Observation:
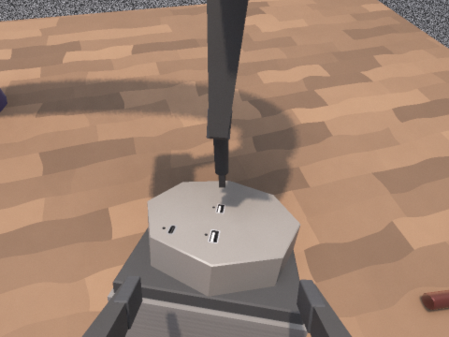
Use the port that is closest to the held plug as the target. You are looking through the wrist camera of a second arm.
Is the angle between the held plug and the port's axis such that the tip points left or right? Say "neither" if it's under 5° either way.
Right
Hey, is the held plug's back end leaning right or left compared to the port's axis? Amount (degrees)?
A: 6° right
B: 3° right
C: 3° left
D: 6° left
D
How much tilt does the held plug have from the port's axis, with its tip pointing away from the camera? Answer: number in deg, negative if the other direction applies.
19
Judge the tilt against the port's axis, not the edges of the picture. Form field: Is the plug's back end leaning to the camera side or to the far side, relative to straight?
The back end leans 19° to the camera side.
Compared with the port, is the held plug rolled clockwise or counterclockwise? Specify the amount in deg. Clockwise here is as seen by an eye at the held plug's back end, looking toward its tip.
Unclear from this view: somewhere between 6° clockwise and 22° counterclockwise. A closer look or another angle would help.
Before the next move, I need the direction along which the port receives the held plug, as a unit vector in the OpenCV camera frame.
[-0.10, 0.88, 0.46]
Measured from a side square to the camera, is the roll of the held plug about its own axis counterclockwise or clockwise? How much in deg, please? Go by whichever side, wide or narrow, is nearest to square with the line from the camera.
Can't tell exactly from this view: somewhere between 13° clockwise and 15° counterclockwise. I'd look again from closer, or from another side.
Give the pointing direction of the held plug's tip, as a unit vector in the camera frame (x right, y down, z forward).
[0.03, 0.69, 0.72]
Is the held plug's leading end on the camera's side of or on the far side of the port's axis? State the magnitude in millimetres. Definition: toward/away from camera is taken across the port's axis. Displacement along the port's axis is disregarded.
0.6 mm to the far side
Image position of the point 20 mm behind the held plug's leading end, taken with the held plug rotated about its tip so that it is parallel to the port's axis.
(225, 155)
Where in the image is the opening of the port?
(220, 208)
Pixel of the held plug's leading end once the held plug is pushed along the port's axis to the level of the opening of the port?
(219, 208)
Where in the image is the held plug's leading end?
(222, 182)
